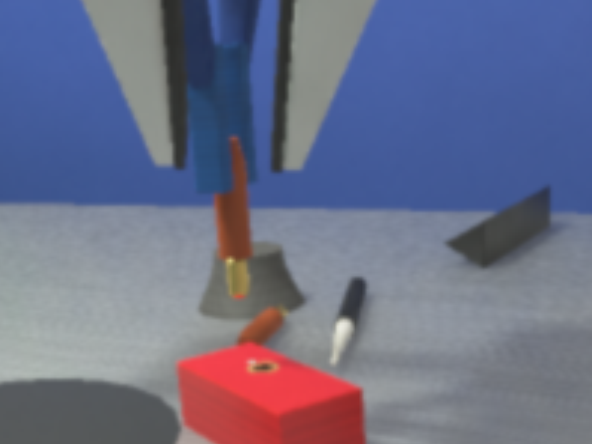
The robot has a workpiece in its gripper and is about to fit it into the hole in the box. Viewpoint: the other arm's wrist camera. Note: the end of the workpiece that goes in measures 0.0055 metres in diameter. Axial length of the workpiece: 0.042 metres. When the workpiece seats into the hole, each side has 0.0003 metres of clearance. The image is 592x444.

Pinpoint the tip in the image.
(239, 295)
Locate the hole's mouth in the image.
(263, 367)
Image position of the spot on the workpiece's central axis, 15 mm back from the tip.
(234, 242)
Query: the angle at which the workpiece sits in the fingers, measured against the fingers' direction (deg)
1
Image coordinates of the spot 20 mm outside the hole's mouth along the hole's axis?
(257, 298)
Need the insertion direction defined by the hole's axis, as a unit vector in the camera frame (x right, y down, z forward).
[0.08, 0.95, 0.30]
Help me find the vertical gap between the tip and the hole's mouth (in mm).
20
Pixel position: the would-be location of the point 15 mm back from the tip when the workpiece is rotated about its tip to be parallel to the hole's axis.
(234, 242)
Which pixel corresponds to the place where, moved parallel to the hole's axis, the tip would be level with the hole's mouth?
(245, 366)
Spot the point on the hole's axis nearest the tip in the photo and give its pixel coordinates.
(257, 296)
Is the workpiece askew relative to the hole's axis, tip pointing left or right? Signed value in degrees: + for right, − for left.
0
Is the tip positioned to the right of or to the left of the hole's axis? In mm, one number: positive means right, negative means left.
-5
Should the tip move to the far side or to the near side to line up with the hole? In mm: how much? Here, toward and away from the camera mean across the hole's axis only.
Hard to tell from this view: probably between 12 mm to the near side and 0 mm. I'd look again from closer, or from another side.
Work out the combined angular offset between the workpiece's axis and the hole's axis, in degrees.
0
